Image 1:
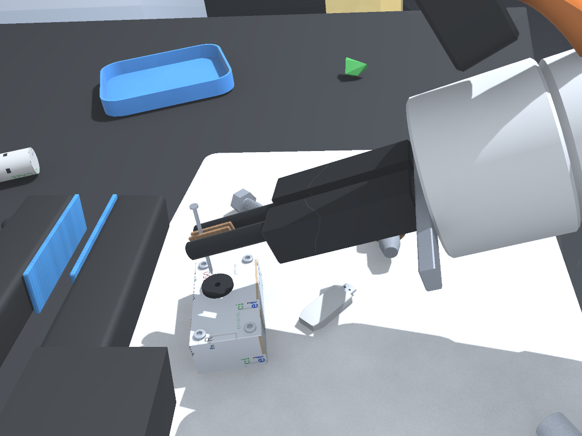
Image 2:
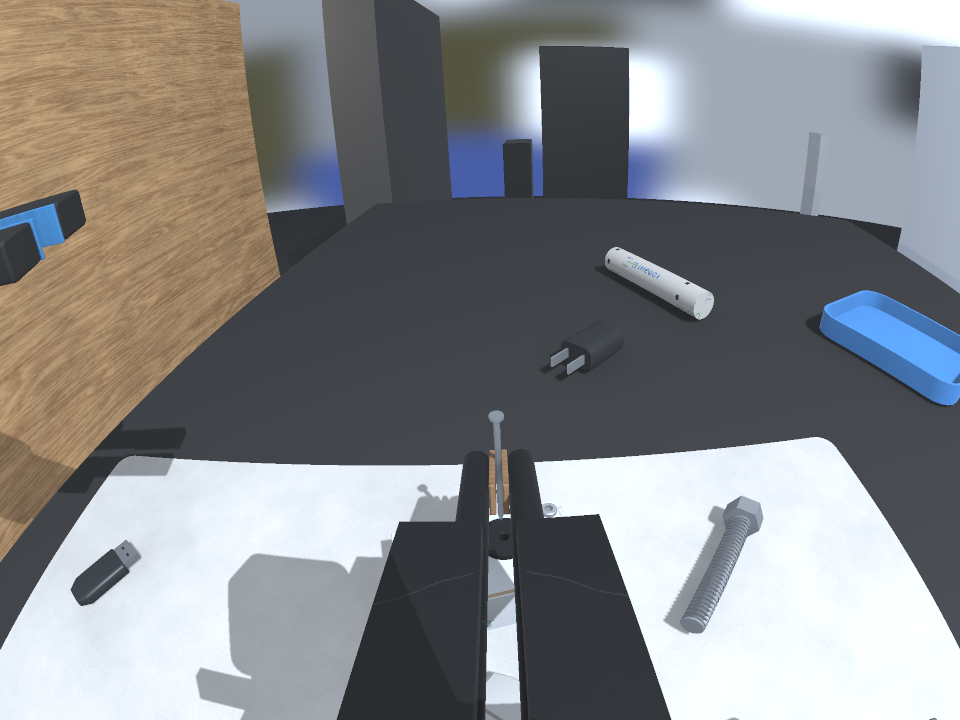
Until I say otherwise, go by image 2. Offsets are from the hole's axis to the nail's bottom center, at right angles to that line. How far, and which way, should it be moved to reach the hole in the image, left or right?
0.8 mm right
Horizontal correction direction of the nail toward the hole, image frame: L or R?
R
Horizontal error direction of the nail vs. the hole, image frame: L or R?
L
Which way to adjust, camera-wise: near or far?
Near.
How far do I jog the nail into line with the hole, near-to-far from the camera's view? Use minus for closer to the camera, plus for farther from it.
-1.0 mm
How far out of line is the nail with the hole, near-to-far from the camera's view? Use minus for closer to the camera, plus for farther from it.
+1.0 mm
